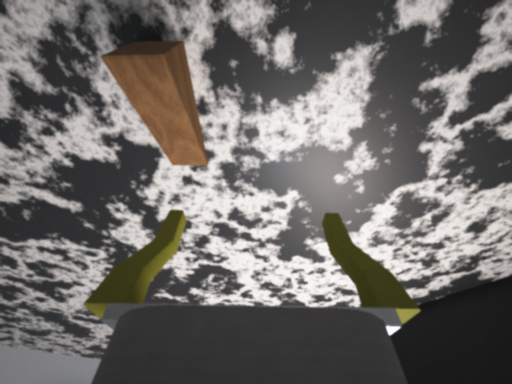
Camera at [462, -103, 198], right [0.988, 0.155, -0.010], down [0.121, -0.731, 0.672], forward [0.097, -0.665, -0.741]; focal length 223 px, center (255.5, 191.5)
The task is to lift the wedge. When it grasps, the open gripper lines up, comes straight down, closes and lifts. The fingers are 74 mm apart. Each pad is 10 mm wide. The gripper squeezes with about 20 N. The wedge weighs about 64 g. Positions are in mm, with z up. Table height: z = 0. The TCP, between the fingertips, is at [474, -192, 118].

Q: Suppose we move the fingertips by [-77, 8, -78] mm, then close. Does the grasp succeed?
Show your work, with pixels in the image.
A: Open fingertips: [104, 117] and [205, 119]
Their height above the table: 40 mm
Way in: clear.
Between the pads: nothing. They close 7 mm short of it.
Answer: No

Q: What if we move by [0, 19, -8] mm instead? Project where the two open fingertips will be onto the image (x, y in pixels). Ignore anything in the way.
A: [186, 180] and [333, 183]

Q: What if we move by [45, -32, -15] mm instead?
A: [257, 237] and [363, 239]
